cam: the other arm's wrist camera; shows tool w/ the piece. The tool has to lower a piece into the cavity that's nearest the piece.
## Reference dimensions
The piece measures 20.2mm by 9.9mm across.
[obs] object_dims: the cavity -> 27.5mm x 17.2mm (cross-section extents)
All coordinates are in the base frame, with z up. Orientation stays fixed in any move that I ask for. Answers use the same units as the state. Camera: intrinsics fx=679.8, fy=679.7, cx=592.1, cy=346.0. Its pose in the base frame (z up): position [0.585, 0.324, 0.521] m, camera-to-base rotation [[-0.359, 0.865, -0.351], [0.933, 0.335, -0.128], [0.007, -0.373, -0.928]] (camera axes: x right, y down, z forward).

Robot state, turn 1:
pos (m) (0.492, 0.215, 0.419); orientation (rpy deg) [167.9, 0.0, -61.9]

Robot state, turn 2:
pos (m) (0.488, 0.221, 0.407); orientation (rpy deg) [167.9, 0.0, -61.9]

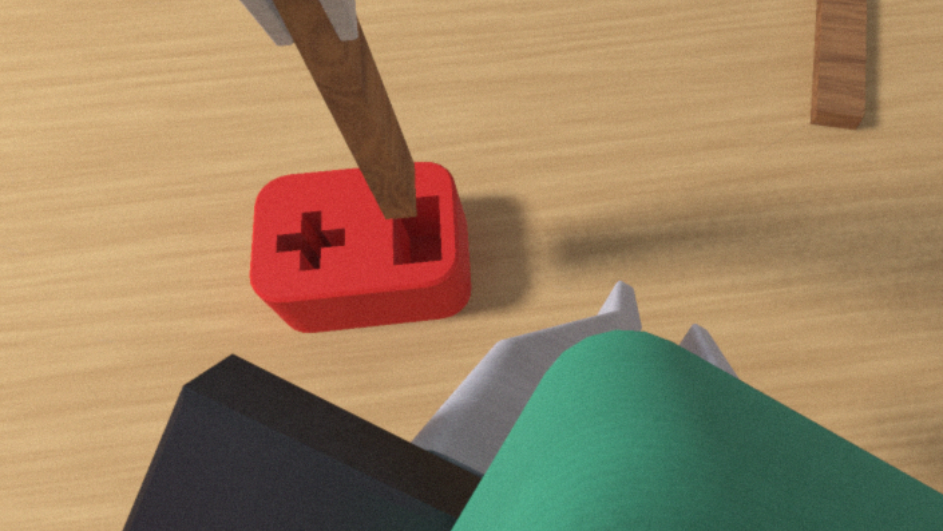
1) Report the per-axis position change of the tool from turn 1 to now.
(-0.004, 0.006, -0.012)
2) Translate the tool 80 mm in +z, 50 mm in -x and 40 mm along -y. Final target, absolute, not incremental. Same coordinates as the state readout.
(0.438, 0.181, 0.487)
